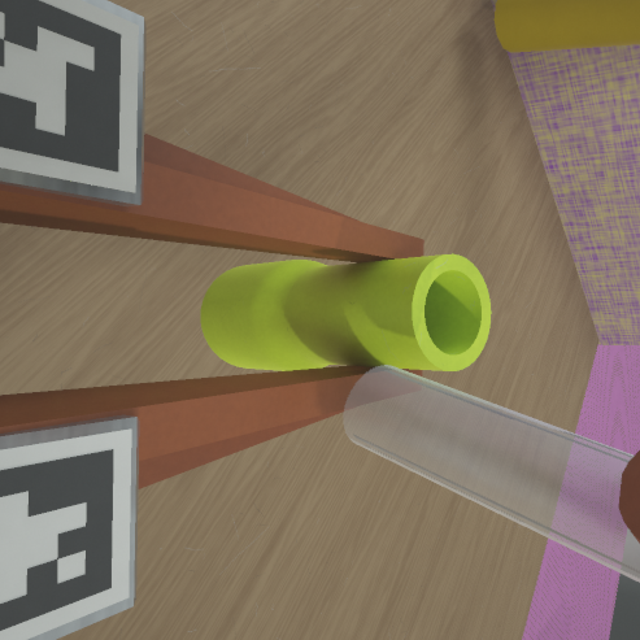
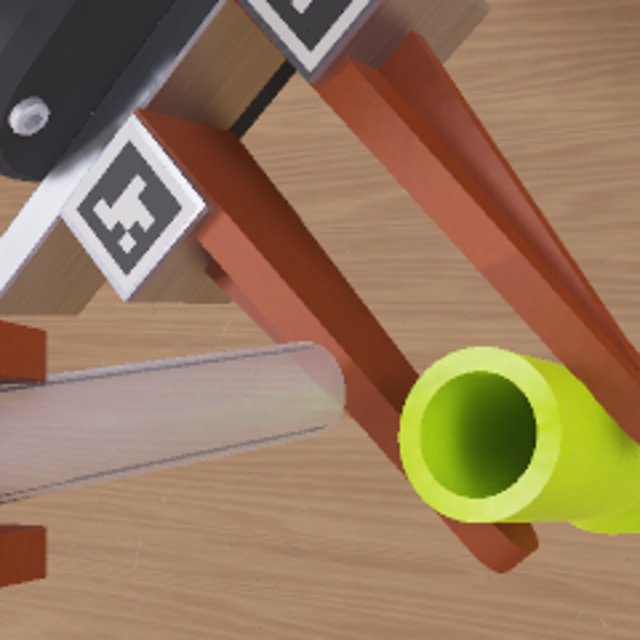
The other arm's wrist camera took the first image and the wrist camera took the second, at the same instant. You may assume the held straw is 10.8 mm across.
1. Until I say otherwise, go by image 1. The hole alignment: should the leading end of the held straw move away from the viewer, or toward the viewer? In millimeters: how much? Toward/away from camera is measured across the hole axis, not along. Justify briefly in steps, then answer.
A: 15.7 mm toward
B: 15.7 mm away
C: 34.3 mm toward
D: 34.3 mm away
Image 1: tip at [376, 405], hole at [454, 312]
Image 2: tip at [308, 389], hole at [476, 434]
Let g be the gap along the axis, d the offset away from image 1's camera, and s the offset downward in image 1
s ≈ 13.4 mm
In image 1 it looks -10.3 mm out along the axis: 0.75 g + 0.66 d - 0.07 s = -10.3
In image 2 it looks 19.0 mm out along the axis: 0.44 g - 0.59 d + 0.68 s = 19.0
Solving: g = 1.4 mm, d = -15.7 mm
Final answer: B
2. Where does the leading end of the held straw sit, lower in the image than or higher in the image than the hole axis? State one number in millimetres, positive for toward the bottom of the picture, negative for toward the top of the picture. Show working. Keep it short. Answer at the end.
Tip at [376, 405], hole at [454, 312]
Gap along the axis ≈ 1.4 mm
Pushed straight in, it lands at [369, 404]
Its miss has a component of 94.2 px toward the bottom of the picture
Scale that way ≈ 7.02 px/mm
Offset = 94.2 / 7.02 = 13.4 mm
Final answer: 13.4
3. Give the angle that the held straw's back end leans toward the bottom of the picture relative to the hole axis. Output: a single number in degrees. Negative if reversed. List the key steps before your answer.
Tip at [376, 405]
30 mm back along its center line: [581, 492]
If it were straight, that would be at [579, 428]
The difference has a component of 68.2 px toward the bottom of the picture
At about 10.03 px/mm, that's 68.2 / 10.03 = 6.8 mm
Its back end leans asin(6.8 / 30) = 13° that way, so its tip points toward the top of the picture
Final answer: 13
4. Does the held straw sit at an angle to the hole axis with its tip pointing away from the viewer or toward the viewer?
toward
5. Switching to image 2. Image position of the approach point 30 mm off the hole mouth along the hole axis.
[315, 416]
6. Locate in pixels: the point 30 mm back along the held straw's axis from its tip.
[98, 425]
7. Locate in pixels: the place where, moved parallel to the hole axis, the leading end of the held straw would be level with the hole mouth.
[315, 390]
